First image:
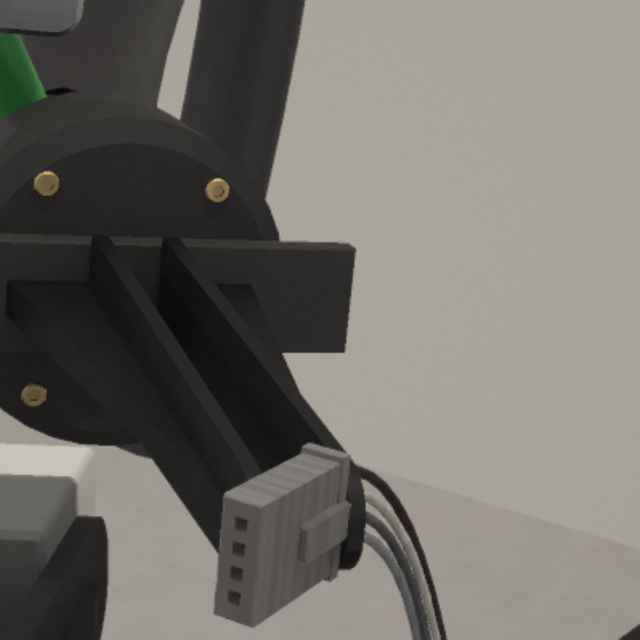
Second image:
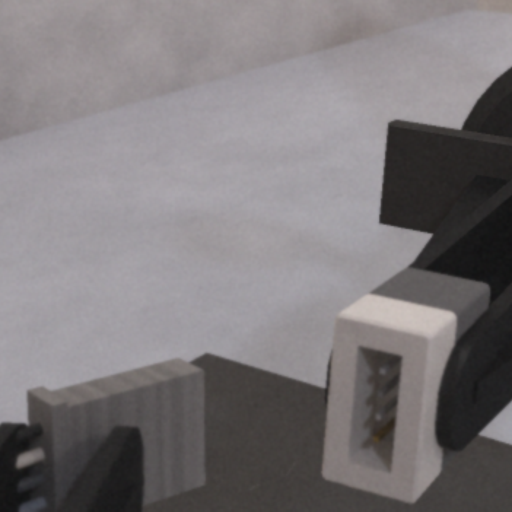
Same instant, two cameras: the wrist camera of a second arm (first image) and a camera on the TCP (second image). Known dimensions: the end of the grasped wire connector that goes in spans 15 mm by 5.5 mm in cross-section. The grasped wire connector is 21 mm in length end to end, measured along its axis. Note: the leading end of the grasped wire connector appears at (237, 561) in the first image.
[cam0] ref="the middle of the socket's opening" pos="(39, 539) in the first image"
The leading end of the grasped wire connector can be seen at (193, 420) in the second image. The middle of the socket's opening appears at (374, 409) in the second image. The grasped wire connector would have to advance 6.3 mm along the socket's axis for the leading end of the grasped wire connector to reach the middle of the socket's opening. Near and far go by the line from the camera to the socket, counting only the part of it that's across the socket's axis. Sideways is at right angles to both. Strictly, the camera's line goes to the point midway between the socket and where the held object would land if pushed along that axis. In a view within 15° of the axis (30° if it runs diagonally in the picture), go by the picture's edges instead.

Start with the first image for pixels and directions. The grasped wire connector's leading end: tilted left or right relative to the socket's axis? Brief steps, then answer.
Leading end at (237, 561)
20 mm back along its center line: (320, 511)
If it were straight, that would be at (253, 496)
The difference has a component of 66.5 px right
At about 7.81 px/mm, that's 66.5 / 7.81 = 8.5 mm
Its rear end leans asin(8.5 / 20) = 25° that way, so its leading end points left
=> left
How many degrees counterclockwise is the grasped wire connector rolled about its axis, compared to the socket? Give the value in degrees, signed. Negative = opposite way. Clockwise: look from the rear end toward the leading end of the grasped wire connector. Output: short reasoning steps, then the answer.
Across its leading end, its midline runs from (231, 621) to (243, 500)
Matched to the socket, that would run from (235, 623) to (239, 498)
So it's rolled about 4° counterclockwise
=> 4
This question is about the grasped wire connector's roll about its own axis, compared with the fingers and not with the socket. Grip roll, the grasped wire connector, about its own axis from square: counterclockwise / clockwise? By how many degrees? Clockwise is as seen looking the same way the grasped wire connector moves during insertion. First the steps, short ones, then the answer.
Across its leading end, its midline runs from (231, 621) to (243, 500)
Square in the fingers, that would run from (232, 622) to (242, 499)
So it's rolled about 0°
=> 0°
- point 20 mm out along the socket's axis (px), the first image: (77, 474)
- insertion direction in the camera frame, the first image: [-0.05, 0.20, -0.98]
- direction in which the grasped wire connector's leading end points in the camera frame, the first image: [-0.48, 0.12, -0.87]
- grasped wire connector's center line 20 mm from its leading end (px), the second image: (47, 464)
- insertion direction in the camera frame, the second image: [0.40, -0.16, 0.90]
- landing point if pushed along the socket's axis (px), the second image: (218, 403)
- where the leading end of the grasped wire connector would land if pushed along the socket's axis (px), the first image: (231, 585)
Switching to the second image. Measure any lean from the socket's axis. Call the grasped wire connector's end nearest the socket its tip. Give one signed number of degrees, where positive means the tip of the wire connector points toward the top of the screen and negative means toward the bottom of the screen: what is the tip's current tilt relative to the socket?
-17
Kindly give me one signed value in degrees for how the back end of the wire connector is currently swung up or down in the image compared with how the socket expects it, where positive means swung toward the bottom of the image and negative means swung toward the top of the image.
-17°
